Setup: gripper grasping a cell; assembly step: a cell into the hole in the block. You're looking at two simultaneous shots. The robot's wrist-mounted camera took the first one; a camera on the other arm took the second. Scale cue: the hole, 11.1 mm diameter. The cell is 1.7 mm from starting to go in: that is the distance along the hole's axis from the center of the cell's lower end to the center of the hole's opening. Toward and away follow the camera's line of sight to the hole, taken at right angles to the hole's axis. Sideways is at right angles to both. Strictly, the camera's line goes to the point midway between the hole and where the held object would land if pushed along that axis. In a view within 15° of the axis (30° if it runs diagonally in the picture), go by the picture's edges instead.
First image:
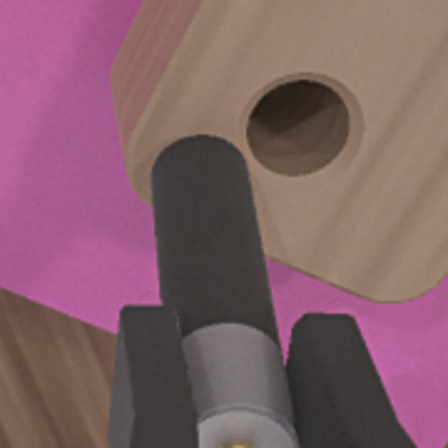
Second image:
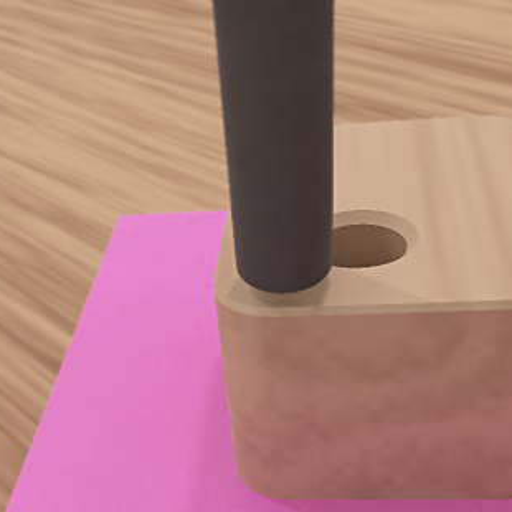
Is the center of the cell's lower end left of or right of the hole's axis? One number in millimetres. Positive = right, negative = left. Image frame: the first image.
-12

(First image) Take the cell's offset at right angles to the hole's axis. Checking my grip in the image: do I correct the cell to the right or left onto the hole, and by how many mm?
Right, 12 mm
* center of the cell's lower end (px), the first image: (199, 174)
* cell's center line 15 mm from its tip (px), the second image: (279, 143)
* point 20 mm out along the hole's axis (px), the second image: (356, 64)
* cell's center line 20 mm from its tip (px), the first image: (213, 284)
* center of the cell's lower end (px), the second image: (284, 264)
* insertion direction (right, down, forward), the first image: [0.02, -0.46, 0.89]
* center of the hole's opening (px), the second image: (358, 237)

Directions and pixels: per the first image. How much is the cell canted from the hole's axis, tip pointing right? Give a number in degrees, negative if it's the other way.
6

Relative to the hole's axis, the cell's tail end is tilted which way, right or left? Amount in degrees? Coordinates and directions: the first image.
6° left
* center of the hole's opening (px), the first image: (300, 133)
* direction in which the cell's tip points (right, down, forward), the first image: [0.05, -0.60, 0.80]
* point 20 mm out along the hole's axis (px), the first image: (338, 209)

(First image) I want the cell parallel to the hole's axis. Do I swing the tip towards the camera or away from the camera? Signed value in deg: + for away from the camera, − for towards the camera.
7
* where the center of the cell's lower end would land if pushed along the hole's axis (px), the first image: (197, 168)
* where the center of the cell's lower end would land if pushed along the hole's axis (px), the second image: (285, 277)
